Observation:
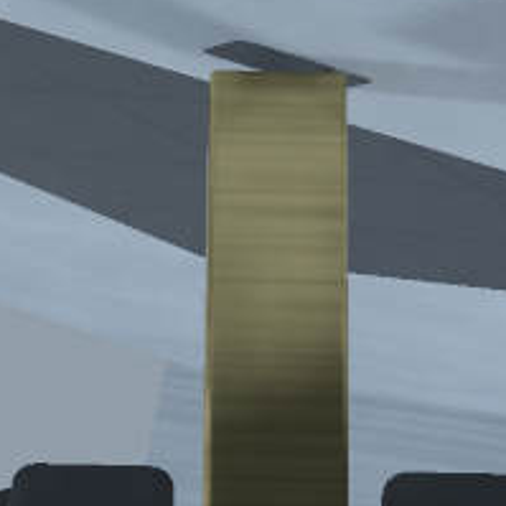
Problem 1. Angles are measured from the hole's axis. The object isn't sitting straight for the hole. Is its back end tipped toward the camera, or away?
Toward

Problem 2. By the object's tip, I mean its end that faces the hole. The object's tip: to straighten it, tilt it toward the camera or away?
Toward, by 15°.

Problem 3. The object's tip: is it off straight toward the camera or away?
Away, by 15°.

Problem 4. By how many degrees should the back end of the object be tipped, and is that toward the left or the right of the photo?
10°, toward the left.

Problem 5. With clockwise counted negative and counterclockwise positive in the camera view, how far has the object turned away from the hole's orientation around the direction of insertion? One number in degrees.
+26°

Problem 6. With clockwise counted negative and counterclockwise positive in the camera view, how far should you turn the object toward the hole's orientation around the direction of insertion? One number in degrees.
-26°

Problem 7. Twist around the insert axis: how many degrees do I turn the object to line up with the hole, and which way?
26°, clockwise
